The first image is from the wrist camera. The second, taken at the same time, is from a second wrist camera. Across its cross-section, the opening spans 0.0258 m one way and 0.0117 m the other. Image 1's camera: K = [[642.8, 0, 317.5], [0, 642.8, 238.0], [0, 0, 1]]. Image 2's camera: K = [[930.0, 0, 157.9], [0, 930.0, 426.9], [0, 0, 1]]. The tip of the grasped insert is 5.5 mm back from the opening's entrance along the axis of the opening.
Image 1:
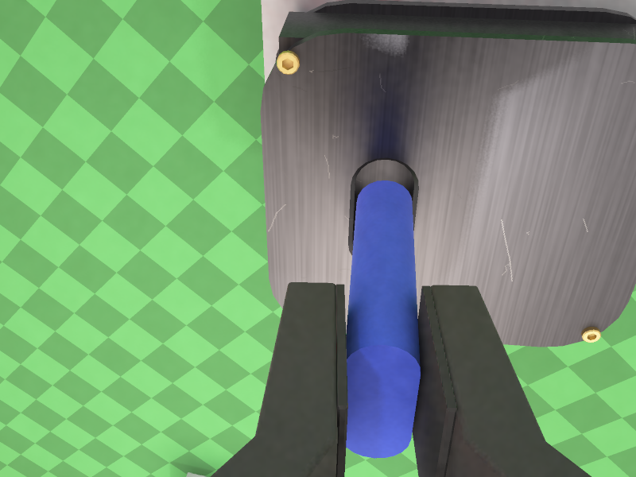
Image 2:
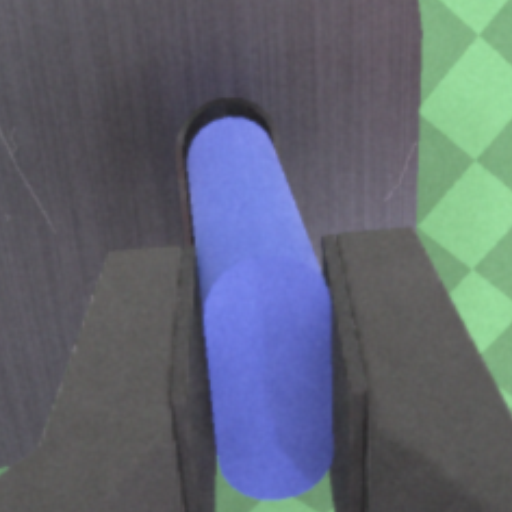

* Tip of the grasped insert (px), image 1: (381, 234)
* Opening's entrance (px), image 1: (382, 217)
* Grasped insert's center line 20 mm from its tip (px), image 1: (380, 301)
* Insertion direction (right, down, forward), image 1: [0.09, -0.59, 0.80]
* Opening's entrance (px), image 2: (232, 205)
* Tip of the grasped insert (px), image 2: (235, 217)
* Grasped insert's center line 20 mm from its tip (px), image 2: (249, 281)
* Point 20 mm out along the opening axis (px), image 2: (245, 263)
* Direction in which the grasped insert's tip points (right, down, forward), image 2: [-0.01, -0.54, 0.84]
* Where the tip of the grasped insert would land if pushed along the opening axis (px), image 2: (232, 202)
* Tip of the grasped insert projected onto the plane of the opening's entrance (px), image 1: (382, 218)

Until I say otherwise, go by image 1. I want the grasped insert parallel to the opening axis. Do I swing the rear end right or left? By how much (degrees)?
0.0 deg

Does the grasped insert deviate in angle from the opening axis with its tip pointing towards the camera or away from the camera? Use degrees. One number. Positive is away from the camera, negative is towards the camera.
0.6

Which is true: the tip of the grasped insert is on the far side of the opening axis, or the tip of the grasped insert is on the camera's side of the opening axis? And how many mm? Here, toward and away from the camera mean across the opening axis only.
0 mm
